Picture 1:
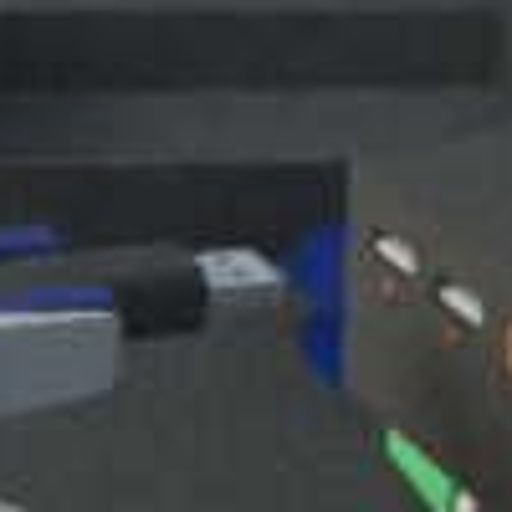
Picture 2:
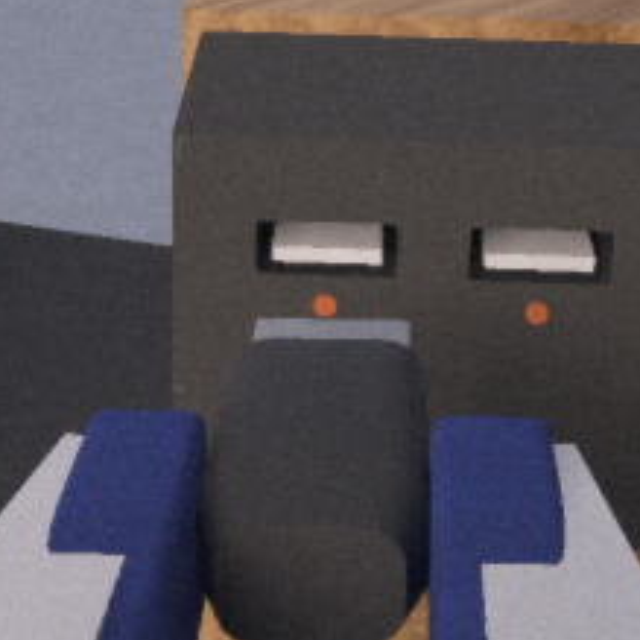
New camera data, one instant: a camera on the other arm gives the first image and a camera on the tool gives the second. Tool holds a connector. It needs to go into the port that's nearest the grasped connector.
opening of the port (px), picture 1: [391, 252]
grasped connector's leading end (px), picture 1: [266, 278]
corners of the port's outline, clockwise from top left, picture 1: [371, 222], [412, 252], [411, 284], [370, 252]
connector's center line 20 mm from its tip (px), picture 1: [137, 292]
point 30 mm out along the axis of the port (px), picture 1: [210, 288]
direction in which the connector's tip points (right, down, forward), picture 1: [0.88, -0.16, 0.45]
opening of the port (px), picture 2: [327, 249]
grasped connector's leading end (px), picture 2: [333, 345]
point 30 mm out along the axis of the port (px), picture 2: [319, 396]
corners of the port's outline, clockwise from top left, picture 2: [256, 219], [399, 224], [397, 278], [255, 273]
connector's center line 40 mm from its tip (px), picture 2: [310, 572]
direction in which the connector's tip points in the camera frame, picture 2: [0.06, -0.32, 0.94]
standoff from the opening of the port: 21.5 mm
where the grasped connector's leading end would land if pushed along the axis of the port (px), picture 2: [337, 245]
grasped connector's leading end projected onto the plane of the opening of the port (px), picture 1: [394, 252]
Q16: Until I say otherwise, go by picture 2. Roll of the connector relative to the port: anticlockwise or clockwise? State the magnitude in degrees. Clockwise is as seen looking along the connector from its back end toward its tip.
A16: anticlockwise, 1.6°
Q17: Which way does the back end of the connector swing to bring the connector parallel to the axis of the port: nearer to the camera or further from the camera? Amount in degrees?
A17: further, 4.5°
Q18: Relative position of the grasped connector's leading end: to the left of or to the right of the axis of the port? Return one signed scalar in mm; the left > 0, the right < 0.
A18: -0.9
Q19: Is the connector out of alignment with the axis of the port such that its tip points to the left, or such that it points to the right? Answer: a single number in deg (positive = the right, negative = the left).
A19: +1.3
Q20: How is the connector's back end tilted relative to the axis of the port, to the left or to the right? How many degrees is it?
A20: left, 1.3°
